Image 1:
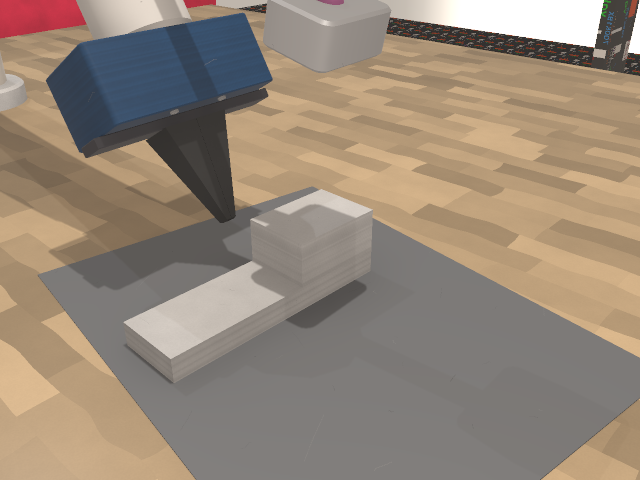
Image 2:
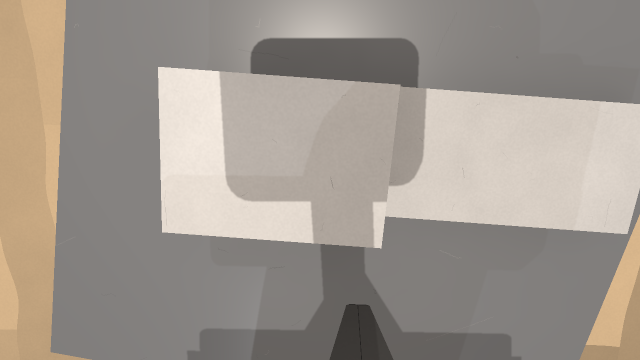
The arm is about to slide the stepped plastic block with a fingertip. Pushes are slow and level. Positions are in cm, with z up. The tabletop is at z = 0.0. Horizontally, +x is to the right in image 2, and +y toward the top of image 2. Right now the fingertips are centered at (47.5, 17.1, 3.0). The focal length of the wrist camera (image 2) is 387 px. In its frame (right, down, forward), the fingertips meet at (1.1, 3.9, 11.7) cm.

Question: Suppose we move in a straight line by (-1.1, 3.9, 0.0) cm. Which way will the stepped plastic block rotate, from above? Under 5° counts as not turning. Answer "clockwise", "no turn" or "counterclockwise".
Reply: clockwise

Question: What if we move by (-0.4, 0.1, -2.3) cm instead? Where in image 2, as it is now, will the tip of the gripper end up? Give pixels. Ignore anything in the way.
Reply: (341, 271)

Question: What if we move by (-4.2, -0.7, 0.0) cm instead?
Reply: (220, 327)
